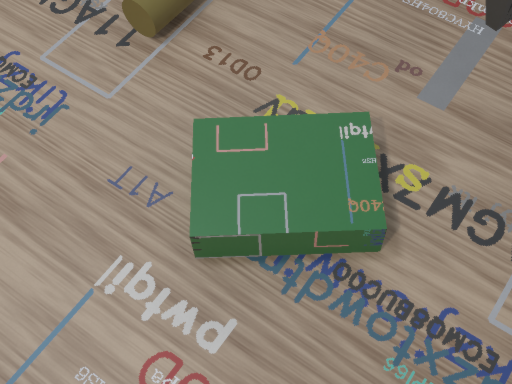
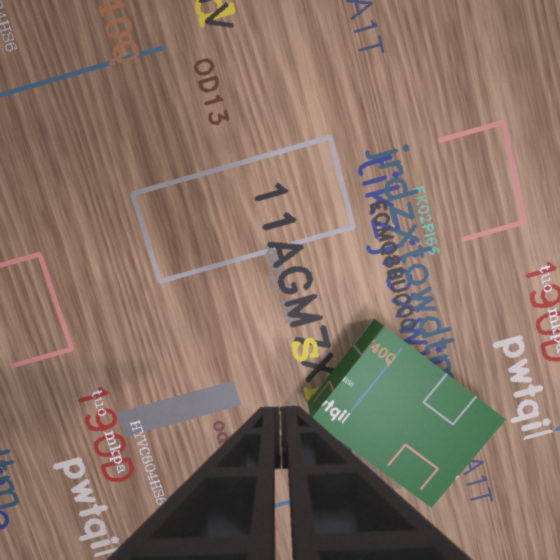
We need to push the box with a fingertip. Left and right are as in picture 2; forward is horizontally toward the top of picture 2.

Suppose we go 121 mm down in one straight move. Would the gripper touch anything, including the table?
Yes.
